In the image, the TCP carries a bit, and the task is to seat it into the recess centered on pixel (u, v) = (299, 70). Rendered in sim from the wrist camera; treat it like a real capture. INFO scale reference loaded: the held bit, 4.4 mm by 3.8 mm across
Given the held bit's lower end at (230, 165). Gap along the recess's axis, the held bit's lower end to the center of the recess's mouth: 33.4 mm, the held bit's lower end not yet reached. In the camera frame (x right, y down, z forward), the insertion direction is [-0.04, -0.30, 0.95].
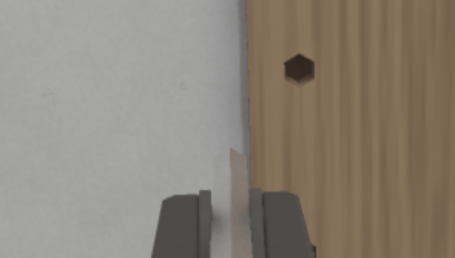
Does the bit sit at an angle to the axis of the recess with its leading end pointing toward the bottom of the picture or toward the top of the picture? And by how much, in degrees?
0.3° up
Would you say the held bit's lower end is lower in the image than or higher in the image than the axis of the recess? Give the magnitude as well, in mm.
5.1 mm lower
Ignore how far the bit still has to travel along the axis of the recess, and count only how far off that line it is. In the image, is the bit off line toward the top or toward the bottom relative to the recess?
Toward the bottom
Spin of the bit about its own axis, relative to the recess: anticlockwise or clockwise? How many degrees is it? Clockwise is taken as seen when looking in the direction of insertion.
0.0°
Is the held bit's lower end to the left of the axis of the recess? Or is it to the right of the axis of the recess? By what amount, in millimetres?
10.3 mm left
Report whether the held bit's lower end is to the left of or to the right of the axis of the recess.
Left
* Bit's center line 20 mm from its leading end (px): (231, 216)
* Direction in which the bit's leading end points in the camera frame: [-0.03, -0.31, 0.95]
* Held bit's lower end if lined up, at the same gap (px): (318, 121)
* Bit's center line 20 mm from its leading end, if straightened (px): (232, 215)
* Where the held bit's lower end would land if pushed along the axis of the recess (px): (228, 106)
